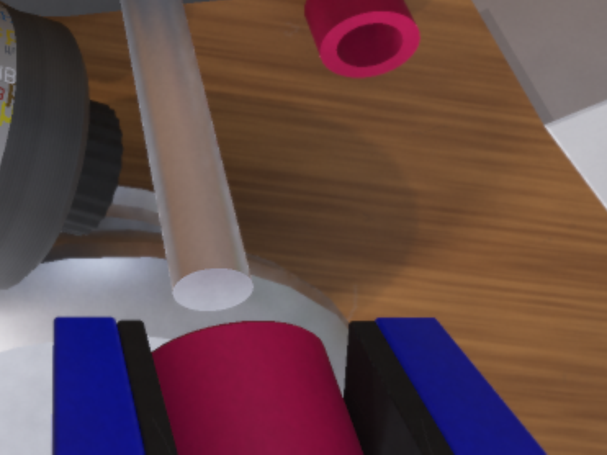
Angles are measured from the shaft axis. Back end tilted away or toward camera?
away
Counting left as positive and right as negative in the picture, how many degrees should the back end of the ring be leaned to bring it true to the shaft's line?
4°
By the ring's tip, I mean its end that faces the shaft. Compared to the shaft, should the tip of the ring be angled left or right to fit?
Right.
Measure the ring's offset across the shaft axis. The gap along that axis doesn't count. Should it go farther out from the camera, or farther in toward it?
Farther in toward the camera, 1.1 mm.
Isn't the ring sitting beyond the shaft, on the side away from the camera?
Yes
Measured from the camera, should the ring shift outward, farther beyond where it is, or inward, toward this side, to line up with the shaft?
Inward
